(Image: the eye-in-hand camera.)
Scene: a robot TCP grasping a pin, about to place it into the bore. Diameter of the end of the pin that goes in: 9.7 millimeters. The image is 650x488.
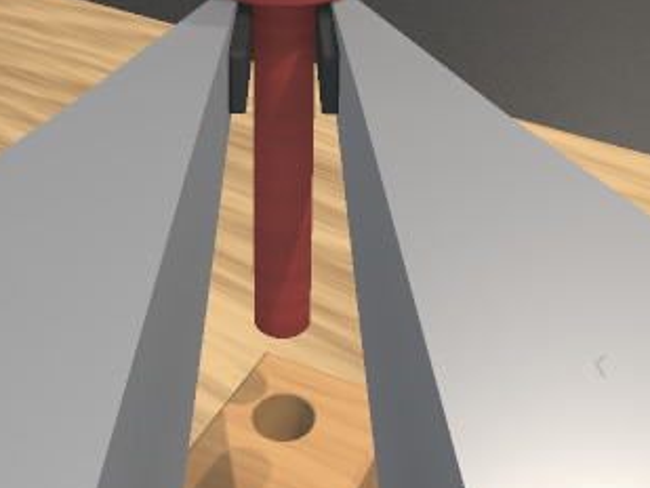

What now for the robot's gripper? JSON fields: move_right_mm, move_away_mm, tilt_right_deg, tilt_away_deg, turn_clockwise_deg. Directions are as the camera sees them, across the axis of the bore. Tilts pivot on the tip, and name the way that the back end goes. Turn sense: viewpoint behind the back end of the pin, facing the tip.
{"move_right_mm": 0.3, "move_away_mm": -0.2, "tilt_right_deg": 0, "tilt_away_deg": 0, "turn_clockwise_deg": 0}
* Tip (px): x=282, y=322
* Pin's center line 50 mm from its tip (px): x=284, y=49

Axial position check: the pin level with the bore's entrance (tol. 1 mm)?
No
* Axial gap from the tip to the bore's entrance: 20 mm
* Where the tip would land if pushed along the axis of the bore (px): x=281, y=414
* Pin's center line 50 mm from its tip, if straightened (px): x=284, y=49
